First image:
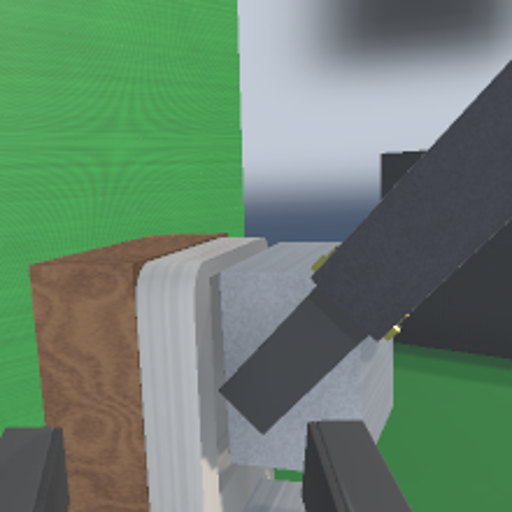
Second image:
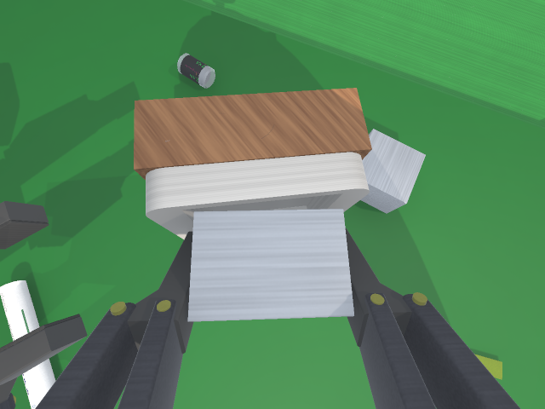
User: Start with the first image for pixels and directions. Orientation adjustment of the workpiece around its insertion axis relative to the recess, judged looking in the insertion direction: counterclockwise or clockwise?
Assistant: clockwise
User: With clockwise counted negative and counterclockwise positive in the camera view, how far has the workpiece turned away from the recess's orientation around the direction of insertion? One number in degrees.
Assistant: +2.5°
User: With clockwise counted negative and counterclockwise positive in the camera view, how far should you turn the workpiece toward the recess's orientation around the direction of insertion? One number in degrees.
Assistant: -2.5°
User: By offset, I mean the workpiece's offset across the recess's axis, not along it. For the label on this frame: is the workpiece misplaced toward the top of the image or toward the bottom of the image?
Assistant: Top
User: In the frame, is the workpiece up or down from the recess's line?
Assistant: It's up from the line in the frame.
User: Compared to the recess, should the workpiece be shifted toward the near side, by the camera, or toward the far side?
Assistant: Toward the near side, 1.0 mm.
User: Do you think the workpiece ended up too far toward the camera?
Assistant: No
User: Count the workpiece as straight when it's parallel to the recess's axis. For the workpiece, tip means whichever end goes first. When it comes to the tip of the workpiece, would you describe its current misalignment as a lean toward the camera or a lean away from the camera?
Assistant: Away
